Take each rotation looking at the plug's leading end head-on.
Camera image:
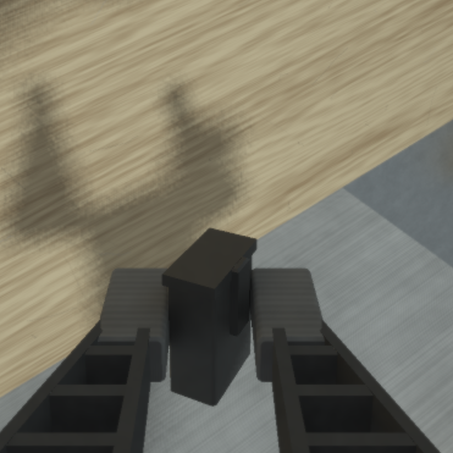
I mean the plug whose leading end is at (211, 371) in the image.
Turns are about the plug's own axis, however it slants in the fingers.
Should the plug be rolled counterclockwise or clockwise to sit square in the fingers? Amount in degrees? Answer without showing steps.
26° clockwise
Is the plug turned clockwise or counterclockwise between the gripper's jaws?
counterclockwise
